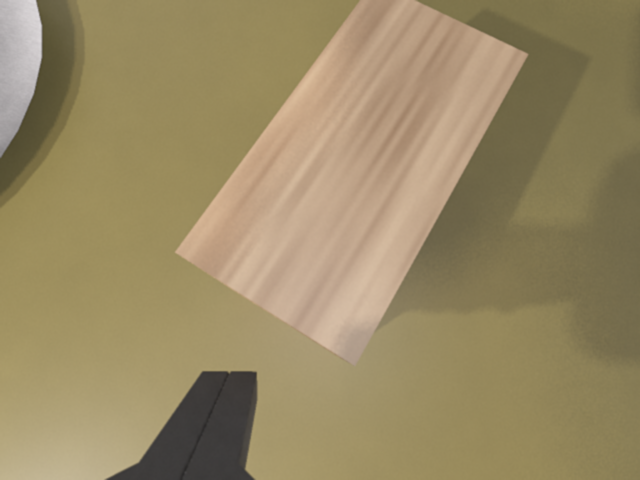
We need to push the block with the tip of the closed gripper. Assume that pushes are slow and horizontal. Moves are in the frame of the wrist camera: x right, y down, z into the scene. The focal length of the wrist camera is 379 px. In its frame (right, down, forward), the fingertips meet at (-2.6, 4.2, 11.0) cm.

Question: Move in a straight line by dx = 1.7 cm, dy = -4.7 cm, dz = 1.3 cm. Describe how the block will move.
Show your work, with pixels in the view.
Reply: The push goes from (229, 385) to (292, 224).
In the view, it goes mostly up.
The center of mass is at (354, 193). Projected to the push's height, it's at (357, 180).
The push's line passes left of the center of mass.
Pushing up, left of the center of mass, turns it clockwise.
Answer: It slides, and turns clockwise by about 5° (seen from above).
